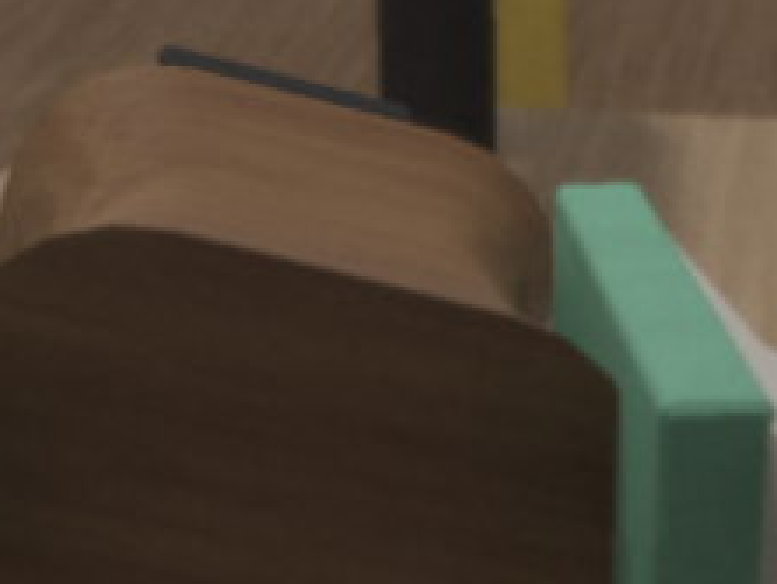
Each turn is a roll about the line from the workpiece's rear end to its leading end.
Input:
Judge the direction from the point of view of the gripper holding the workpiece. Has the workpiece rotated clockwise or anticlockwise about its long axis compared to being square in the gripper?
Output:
clockwise
